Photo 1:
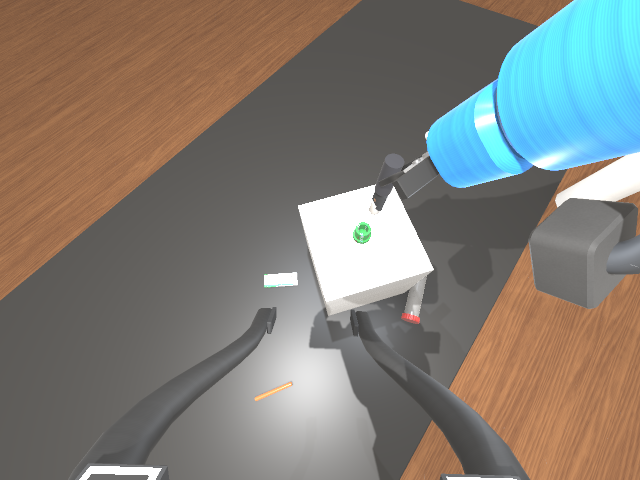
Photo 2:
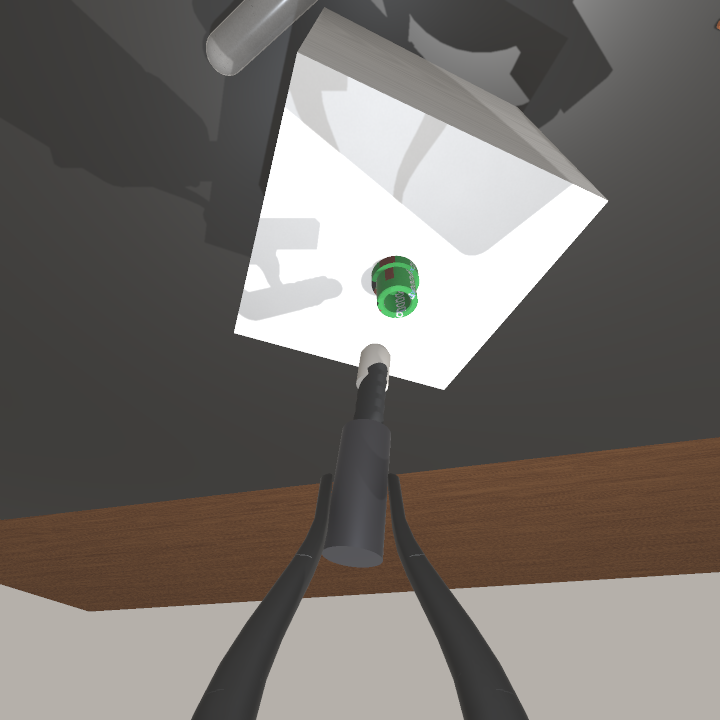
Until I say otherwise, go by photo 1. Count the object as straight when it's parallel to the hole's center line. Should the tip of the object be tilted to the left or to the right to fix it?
The tip should be tilted to the right.
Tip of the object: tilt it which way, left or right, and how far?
4° to the right
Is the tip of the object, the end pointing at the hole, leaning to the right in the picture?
No
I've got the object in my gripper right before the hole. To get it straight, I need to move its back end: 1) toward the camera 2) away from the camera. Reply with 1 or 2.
1
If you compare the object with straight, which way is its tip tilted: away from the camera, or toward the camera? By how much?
Toward the camera, 5 degrees
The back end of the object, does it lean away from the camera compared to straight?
Yes
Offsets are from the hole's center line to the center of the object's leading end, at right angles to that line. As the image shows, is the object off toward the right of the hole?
Yes
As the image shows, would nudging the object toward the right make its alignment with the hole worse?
Yes
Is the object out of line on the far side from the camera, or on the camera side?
On the far side from the camera, 7.8 mm.
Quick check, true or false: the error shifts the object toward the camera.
False
